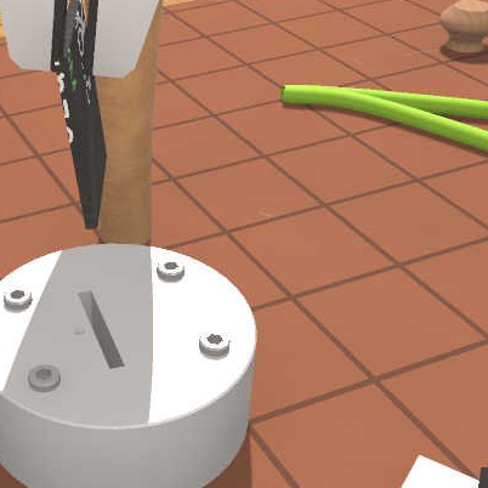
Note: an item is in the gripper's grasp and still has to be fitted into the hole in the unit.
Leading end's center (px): x=97, y=191
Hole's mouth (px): x=99, y=327
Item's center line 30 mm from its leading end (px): x=70, y=37
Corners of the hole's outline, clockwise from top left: x=77, y=293, x=91, y=290, x=124, y=366, x=109, y=369
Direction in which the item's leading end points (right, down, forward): [0.17, 0.79, 0.59]
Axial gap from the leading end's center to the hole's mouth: 32.5 mm
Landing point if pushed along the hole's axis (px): x=101, y=327
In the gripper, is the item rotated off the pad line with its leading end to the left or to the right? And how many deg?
Right, 12°
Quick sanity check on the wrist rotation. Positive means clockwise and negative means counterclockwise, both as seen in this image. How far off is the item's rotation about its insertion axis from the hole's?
20°
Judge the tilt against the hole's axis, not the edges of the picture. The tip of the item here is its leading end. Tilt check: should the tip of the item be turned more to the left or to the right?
left
